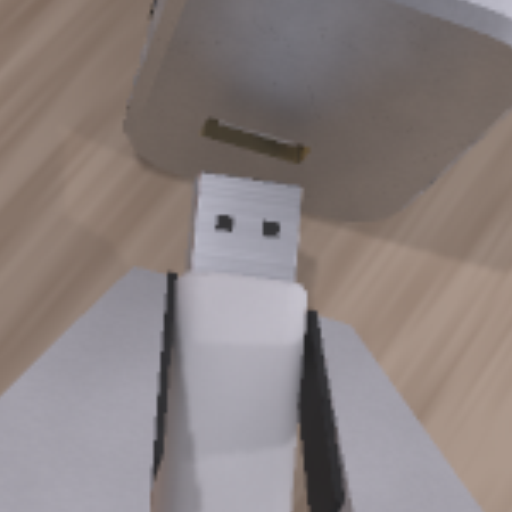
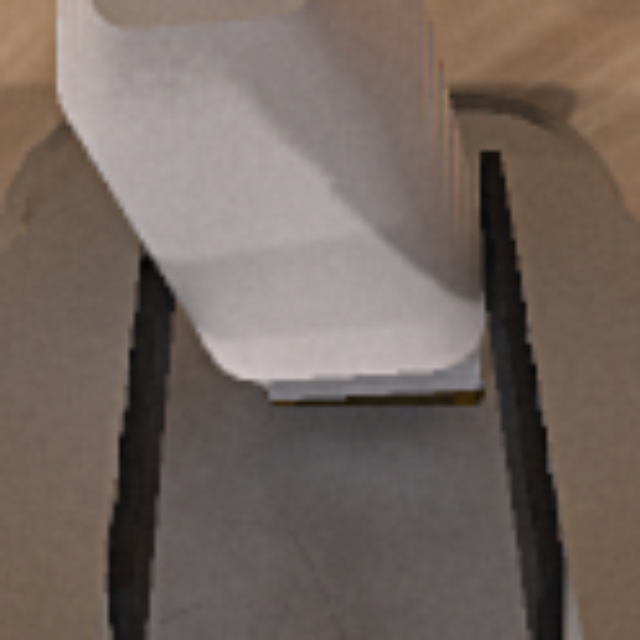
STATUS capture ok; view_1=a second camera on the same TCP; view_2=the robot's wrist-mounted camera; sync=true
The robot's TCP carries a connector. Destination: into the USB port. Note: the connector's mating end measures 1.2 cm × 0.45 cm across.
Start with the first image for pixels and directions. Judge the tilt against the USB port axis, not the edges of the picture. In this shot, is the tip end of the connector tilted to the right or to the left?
It's tilted to the left.

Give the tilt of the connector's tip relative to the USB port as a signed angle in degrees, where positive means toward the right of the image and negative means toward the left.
-7.3°

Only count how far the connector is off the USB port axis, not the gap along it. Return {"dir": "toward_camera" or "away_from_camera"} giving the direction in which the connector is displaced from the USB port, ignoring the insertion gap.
{"dir": "toward_camera"}

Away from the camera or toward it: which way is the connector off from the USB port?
toward

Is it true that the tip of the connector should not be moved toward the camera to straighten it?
Yes
